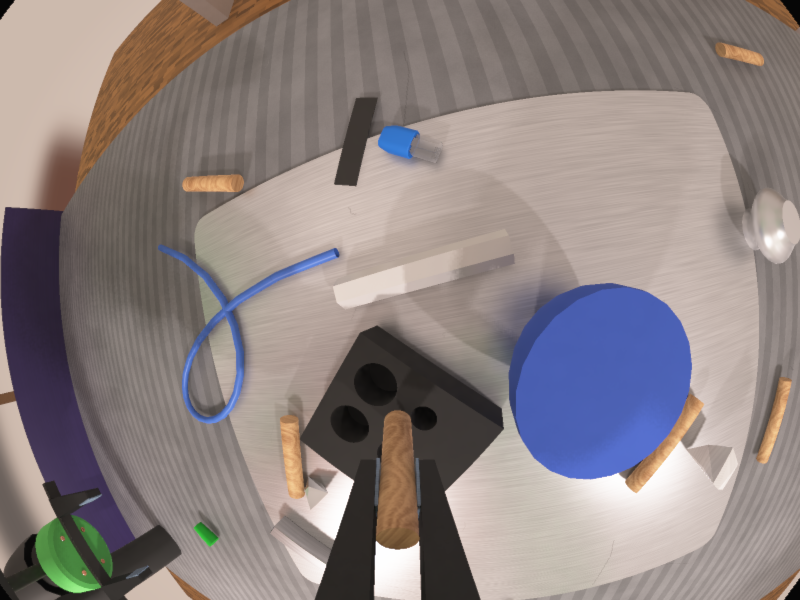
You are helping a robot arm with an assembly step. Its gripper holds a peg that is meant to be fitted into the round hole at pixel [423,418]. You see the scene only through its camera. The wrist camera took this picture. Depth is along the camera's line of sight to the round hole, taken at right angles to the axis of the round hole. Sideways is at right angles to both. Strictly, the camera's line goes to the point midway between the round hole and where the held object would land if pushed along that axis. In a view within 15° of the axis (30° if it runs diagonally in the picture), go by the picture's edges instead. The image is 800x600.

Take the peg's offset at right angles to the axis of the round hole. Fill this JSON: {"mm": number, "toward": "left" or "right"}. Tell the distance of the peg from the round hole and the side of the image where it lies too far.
{"mm": 10.6, "toward": "left"}
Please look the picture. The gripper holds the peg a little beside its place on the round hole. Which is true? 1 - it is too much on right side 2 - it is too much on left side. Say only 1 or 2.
2
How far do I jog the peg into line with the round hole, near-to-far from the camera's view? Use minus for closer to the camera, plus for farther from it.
-4.9 mm
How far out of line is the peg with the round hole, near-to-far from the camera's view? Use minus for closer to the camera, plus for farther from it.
+4.9 mm
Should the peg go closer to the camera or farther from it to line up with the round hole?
Closer
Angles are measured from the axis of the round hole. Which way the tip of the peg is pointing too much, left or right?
It points too much to the left.
